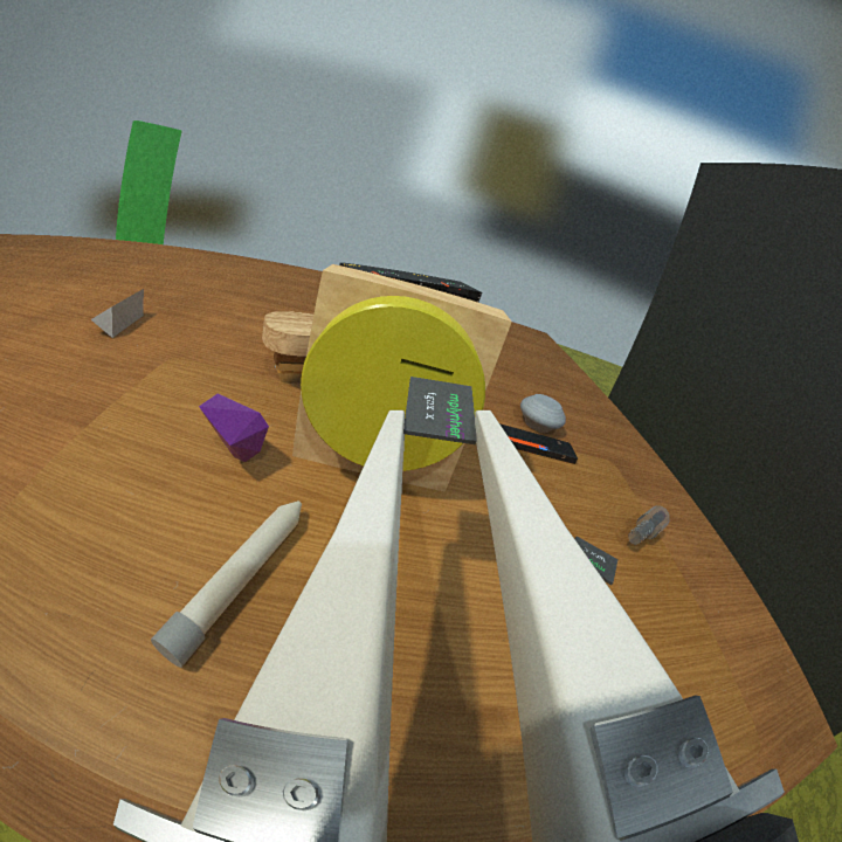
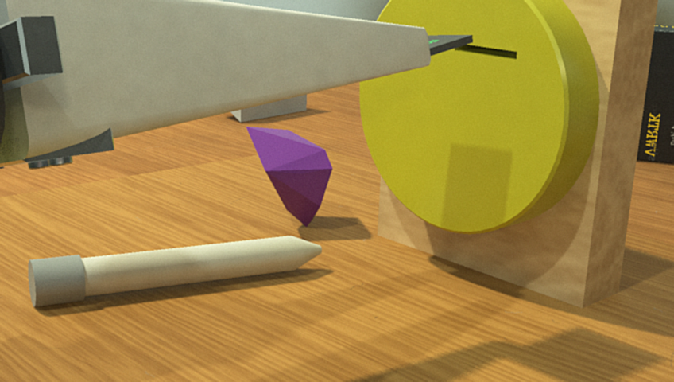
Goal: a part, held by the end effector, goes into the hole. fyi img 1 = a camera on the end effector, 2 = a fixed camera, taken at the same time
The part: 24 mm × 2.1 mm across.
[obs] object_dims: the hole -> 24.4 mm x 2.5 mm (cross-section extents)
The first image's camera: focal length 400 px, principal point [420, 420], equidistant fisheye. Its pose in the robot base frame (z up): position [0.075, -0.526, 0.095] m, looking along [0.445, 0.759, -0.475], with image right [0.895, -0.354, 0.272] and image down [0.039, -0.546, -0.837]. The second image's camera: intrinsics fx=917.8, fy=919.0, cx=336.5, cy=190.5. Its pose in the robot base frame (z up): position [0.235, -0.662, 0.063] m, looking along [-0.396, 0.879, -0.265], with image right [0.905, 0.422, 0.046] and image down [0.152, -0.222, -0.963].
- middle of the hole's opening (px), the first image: [427, 367]
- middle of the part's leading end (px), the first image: [440, 383]
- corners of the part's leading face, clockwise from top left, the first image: [410, 376], [471, 386], [470, 390], [409, 380]
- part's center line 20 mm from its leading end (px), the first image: [440, 414]
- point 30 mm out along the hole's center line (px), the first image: [428, 397]
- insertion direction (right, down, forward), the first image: [0.00, -0.49, 0.87]
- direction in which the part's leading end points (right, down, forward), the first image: [0.05, -0.62, 0.78]
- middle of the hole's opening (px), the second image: [484, 51]
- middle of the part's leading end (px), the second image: [441, 38]
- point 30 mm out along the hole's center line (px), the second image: [421, 55]
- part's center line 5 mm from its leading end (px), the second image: [429, 42]
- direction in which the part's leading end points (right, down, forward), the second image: [0.73, -0.30, 0.62]
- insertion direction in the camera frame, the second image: [0.73, -0.15, 0.67]
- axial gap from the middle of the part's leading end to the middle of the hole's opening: 26.2 mm
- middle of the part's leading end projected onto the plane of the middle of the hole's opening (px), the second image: [495, 35]
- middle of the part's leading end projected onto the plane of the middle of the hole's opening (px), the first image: [438, 359]
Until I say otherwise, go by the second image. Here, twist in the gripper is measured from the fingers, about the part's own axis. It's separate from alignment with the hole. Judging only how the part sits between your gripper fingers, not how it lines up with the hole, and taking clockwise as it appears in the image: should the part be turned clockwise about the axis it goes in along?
No
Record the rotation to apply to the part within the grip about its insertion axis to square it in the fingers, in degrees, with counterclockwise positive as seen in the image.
+9°
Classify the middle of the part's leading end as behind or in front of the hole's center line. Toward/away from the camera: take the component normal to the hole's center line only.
in front
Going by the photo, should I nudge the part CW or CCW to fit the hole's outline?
Nudge it 7° CW.
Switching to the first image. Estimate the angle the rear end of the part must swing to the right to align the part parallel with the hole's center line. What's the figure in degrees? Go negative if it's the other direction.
3
